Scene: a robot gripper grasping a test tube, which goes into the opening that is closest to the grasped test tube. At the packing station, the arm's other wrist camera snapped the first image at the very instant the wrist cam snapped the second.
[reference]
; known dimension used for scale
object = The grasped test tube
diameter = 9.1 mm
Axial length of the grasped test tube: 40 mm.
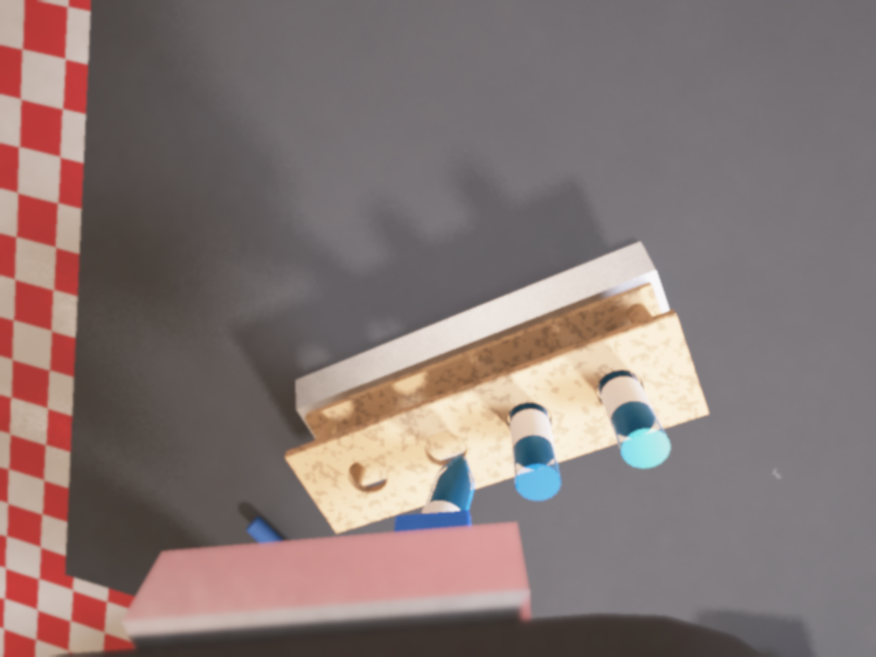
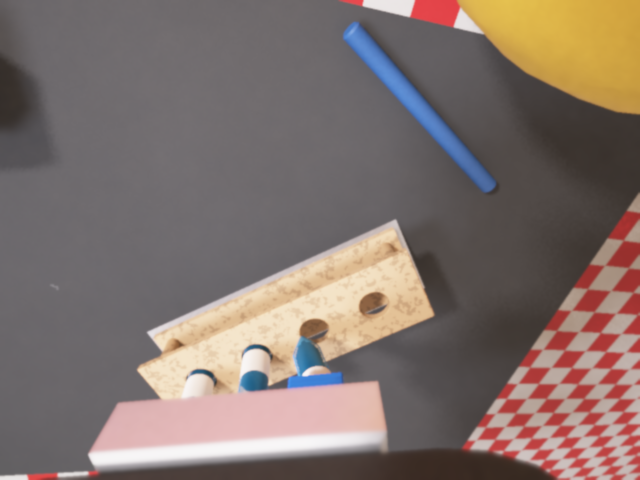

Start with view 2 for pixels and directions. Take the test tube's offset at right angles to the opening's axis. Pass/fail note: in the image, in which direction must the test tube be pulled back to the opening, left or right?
Right
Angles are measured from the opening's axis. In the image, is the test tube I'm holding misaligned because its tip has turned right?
No
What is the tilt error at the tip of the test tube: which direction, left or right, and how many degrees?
Left, 10°
